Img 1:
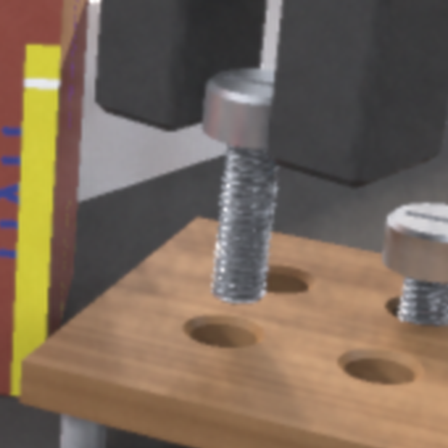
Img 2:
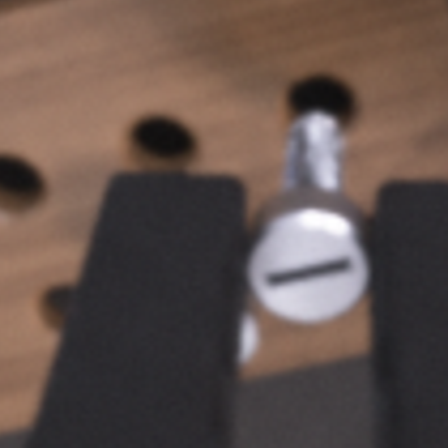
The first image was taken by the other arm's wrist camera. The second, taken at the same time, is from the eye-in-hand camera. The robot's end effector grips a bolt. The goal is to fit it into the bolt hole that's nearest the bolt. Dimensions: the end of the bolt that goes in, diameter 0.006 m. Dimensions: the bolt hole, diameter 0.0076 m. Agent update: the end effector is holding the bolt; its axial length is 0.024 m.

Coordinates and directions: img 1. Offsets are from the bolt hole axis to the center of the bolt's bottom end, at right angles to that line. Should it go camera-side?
Yes.
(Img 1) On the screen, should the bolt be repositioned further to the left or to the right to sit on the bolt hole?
It should be repositioned further to the left.
